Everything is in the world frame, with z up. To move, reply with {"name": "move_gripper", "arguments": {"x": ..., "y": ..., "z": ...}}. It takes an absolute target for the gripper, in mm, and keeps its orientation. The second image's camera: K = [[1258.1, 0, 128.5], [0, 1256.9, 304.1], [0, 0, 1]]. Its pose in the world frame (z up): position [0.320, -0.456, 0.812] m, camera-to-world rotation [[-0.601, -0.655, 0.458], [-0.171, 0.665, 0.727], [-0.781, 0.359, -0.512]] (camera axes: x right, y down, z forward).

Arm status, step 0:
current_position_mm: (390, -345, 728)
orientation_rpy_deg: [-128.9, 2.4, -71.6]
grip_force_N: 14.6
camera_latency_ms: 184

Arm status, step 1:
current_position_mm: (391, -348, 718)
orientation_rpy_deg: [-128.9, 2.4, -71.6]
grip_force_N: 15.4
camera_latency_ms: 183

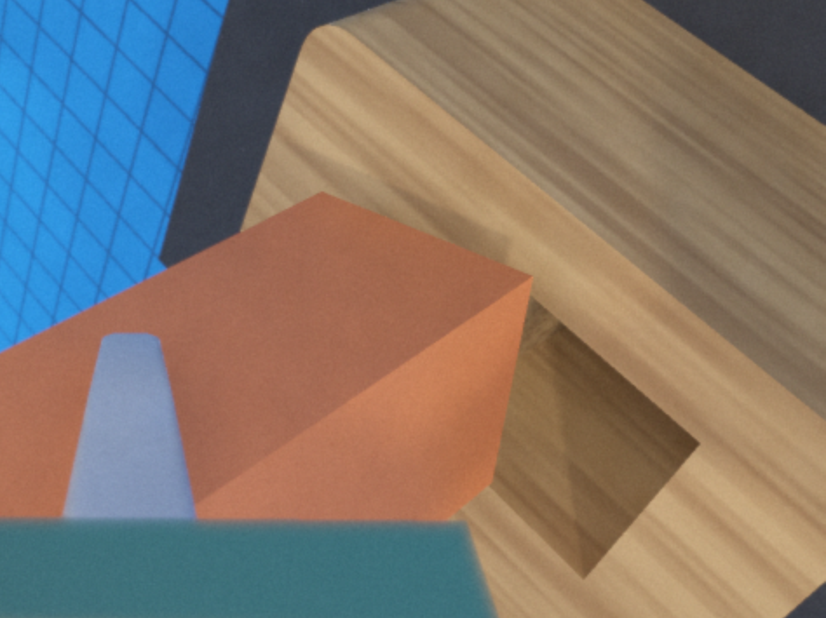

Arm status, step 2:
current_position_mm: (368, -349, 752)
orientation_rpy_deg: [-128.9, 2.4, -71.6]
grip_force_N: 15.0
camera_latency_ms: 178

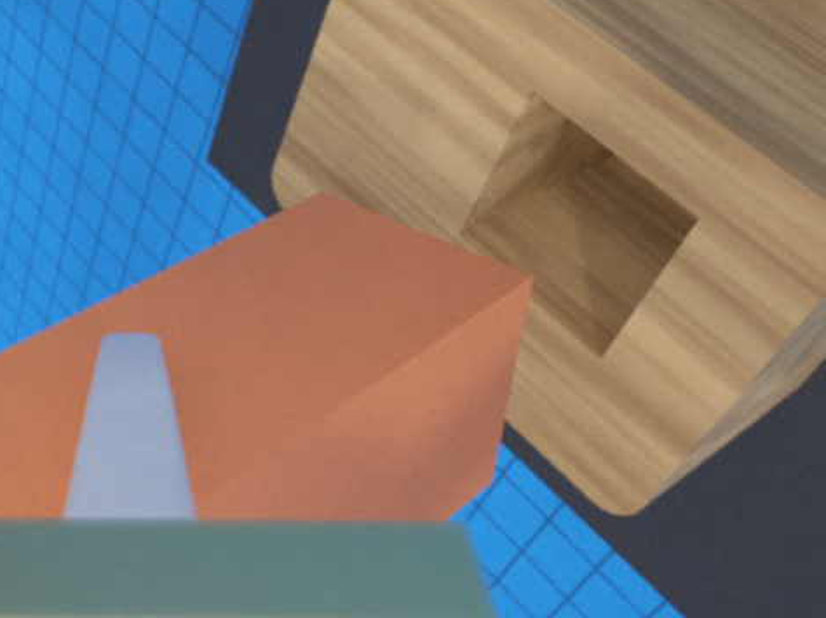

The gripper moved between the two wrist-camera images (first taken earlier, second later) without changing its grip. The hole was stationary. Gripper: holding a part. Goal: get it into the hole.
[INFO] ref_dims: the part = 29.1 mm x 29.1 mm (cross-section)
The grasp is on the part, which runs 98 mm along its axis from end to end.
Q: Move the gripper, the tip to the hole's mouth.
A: {"name": "move_gripper", "arguments": {"x": 373, "y": -343, "z": 709}}
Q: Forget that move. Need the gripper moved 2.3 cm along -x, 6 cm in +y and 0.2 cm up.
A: {"name": "move_gripper", "arguments": {"x": 345, "y": -289, "z": 754}}
